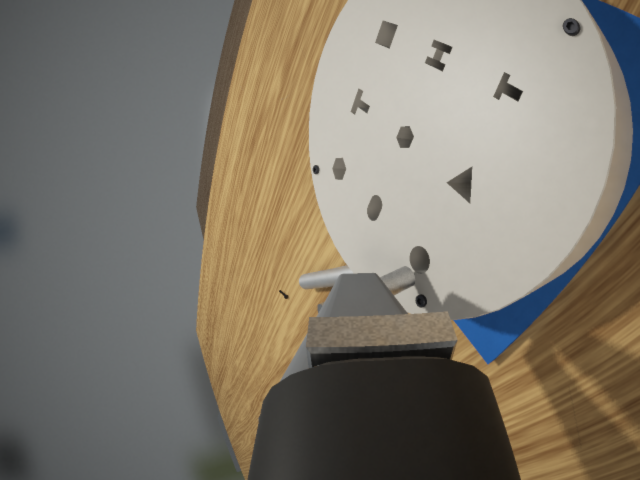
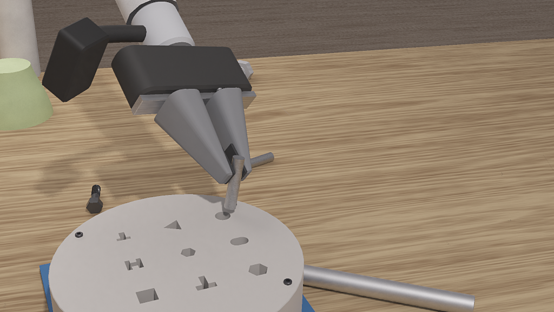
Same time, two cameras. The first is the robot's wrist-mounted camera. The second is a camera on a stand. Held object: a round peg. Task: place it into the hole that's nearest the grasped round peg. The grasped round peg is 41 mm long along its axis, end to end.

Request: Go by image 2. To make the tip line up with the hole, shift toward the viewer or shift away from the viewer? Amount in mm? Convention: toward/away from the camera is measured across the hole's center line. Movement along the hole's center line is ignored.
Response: toward, 4.3 mm

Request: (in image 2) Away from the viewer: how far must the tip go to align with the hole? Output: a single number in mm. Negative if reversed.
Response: -4.3

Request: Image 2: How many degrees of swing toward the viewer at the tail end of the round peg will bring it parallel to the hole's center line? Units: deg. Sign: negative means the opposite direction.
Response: +8

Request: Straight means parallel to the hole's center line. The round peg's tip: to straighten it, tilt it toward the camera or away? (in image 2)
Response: Away, by 8°.
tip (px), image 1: (407, 276)
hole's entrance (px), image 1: (419, 259)
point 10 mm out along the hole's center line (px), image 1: (402, 263)
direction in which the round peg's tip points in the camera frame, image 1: [0.86, -0.28, 0.43]
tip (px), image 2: (229, 207)
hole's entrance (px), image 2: (222, 215)
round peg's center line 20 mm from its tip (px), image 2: (234, 183)
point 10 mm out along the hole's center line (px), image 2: (222, 204)
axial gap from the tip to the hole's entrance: 4.9 mm
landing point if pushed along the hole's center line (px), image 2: (229, 212)
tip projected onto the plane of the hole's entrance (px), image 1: (415, 274)

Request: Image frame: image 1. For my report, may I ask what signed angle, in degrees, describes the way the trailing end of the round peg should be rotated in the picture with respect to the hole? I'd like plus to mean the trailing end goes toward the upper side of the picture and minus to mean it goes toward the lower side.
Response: +10°

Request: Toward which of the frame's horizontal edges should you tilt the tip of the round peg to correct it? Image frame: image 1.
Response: Toward the bottom edge
